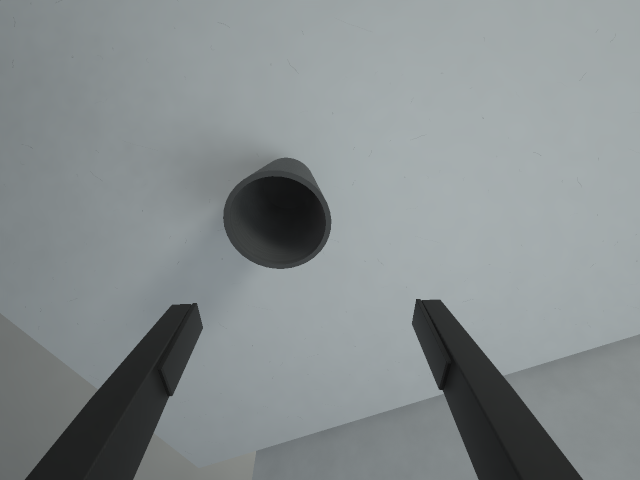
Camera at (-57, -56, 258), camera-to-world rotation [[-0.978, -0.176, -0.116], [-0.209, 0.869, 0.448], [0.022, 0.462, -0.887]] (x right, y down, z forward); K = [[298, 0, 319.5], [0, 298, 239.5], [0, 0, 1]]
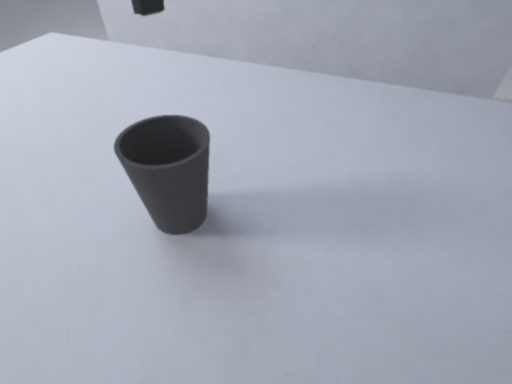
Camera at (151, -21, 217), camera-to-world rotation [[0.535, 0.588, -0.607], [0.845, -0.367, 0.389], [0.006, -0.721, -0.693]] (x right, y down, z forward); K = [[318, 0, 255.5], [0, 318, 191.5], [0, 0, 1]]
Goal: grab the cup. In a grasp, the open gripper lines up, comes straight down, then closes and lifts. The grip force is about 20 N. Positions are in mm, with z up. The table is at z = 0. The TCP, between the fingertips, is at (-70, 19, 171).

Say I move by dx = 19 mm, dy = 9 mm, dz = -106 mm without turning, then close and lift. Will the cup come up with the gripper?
Yes.

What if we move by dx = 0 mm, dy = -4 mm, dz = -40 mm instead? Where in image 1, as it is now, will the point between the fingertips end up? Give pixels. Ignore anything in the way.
(310, 252)

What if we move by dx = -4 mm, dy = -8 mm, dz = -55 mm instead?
(318, 231)

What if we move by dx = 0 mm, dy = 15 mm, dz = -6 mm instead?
(301, 330)

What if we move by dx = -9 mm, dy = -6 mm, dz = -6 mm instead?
(333, 295)

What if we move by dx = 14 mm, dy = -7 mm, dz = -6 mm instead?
(274, 283)

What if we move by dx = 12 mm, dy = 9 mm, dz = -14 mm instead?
(276, 302)

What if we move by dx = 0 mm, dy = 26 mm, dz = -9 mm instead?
(296, 344)

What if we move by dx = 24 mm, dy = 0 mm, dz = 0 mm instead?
(243, 303)
